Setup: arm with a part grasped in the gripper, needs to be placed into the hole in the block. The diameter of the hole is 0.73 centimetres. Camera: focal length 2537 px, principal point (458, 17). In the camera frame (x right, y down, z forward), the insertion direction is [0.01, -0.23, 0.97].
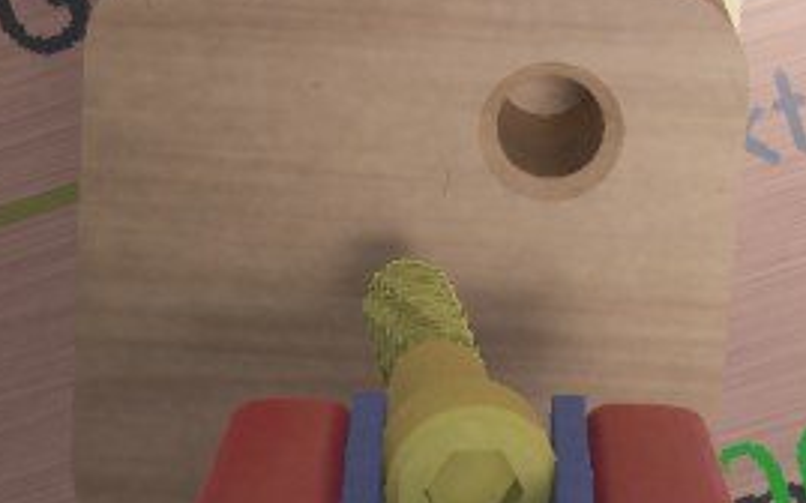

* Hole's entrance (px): (551, 132)
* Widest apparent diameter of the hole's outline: 109 px
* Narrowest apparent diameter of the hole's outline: 104 px
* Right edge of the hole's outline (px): (605, 132)
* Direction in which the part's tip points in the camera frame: [-0.14, -0.23, 0.96]
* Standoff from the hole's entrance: 11 mm
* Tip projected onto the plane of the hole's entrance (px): (413, 243)
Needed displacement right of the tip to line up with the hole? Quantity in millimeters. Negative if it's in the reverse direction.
9
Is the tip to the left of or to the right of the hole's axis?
Left
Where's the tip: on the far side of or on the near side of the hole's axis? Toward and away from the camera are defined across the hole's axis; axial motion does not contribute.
Far side
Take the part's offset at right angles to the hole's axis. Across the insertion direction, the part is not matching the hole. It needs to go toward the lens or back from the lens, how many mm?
Toward the lens, 8 mm.
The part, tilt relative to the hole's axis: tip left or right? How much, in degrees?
8° left
